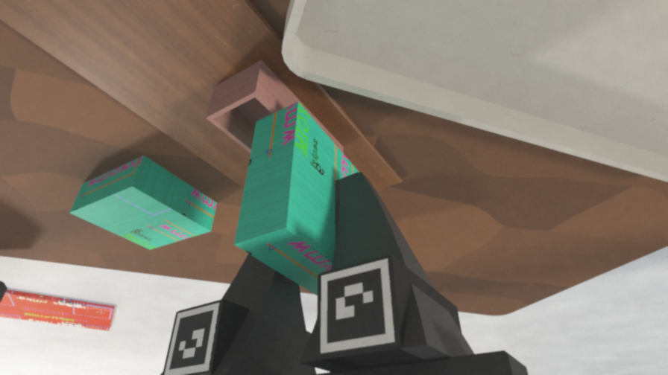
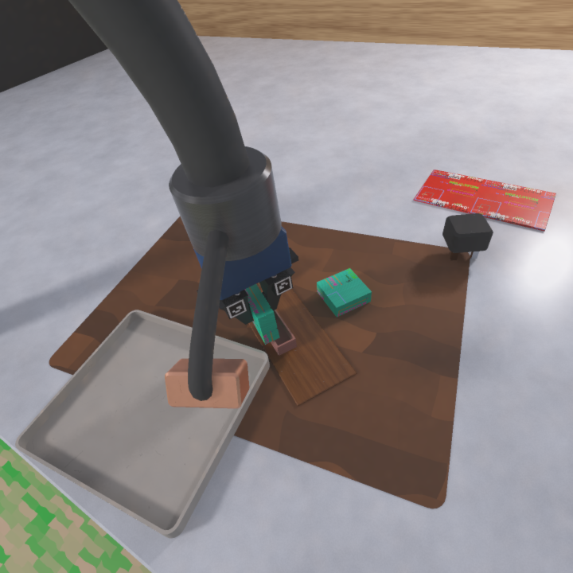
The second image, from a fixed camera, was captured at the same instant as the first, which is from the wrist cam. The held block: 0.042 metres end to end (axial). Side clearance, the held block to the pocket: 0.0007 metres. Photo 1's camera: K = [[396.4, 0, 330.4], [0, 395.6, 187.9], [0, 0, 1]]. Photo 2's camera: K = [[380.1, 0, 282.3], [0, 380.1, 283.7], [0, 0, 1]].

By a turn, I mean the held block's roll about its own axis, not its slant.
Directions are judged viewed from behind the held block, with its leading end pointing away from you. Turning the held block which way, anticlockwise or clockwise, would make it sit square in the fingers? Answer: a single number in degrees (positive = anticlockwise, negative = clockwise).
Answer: 2

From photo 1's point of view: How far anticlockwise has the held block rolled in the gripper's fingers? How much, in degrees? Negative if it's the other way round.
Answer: -2
